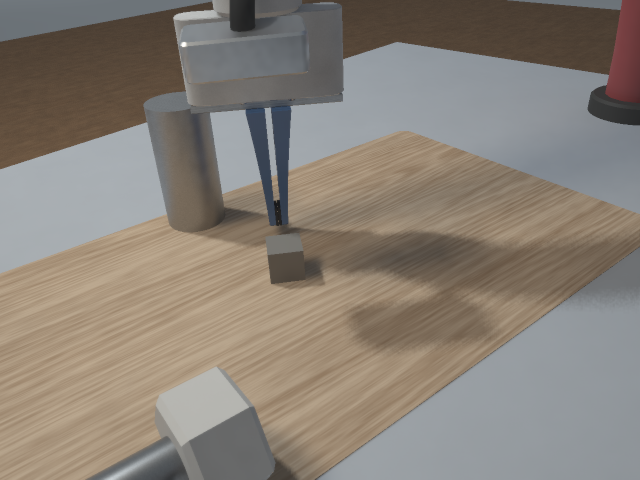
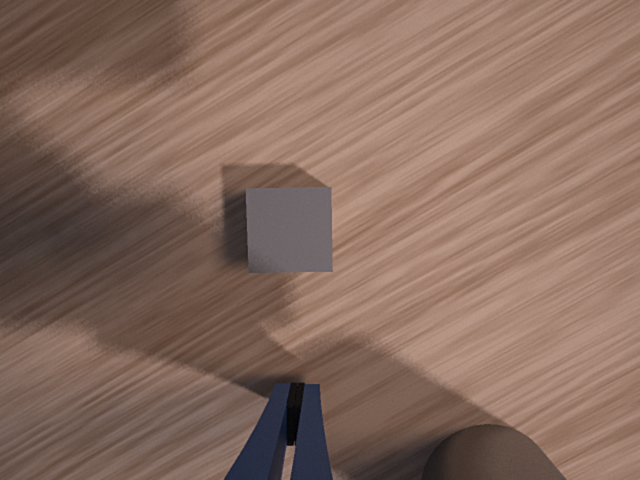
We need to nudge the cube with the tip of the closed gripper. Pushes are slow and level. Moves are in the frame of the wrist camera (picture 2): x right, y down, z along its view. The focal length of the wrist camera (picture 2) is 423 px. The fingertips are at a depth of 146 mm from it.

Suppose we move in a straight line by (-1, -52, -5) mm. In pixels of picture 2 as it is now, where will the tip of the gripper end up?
(294, 250)

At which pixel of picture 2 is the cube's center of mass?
(293, 227)

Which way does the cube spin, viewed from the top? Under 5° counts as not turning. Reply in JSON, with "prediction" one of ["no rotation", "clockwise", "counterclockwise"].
{"prediction": "no rotation"}
